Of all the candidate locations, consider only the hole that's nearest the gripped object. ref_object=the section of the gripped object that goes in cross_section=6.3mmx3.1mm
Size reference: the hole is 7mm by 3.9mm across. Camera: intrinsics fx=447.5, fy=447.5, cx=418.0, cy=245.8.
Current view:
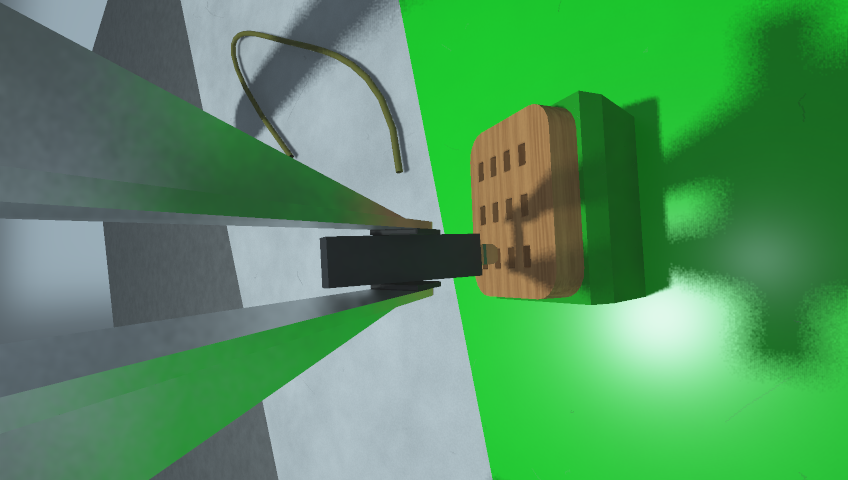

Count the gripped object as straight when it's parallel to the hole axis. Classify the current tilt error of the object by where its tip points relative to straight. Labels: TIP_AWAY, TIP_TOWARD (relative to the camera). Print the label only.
TIP_AWAY

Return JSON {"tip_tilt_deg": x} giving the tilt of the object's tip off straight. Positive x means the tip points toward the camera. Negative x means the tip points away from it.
{"tip_tilt_deg": -9}

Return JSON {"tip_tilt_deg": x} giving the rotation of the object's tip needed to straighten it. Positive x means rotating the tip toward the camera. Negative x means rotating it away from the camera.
{"tip_tilt_deg": 9}

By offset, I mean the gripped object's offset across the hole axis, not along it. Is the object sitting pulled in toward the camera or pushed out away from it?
Pushed out away from the camera, 1.7 mm.

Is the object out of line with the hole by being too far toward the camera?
No

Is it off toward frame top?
Yes

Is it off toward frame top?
Yes
